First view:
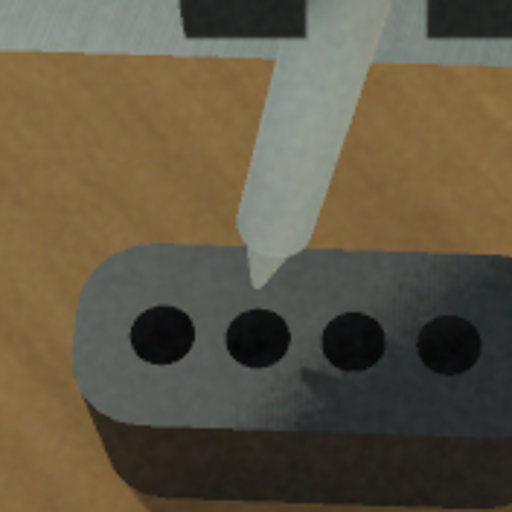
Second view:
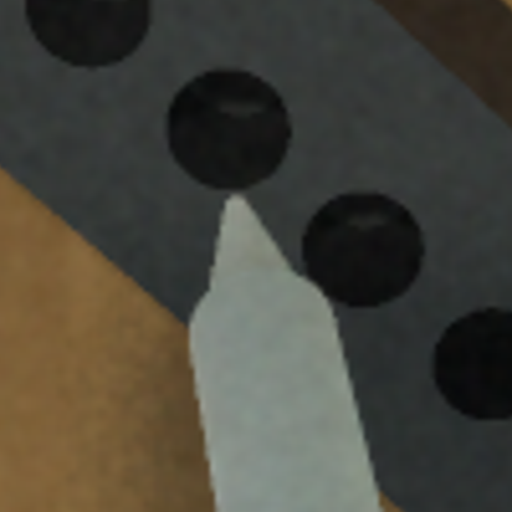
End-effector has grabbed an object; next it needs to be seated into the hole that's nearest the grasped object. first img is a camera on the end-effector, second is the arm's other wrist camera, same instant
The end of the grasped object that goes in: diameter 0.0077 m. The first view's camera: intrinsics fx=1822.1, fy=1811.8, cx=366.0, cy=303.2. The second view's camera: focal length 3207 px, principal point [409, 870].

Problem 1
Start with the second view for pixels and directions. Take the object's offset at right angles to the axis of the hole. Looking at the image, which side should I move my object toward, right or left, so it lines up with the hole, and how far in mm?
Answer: Left, 1.3 mm
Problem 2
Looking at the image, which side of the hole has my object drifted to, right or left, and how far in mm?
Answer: Right, 1.3 mm
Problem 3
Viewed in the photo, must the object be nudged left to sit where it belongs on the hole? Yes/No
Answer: Yes
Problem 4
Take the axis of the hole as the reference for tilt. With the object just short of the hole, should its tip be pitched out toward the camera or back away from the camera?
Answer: Back away from the camera
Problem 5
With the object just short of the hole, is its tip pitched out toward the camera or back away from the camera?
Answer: Out toward the camera
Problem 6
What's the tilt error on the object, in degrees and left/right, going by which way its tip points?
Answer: 8° left
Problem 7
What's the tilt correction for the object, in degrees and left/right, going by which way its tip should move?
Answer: 8° right
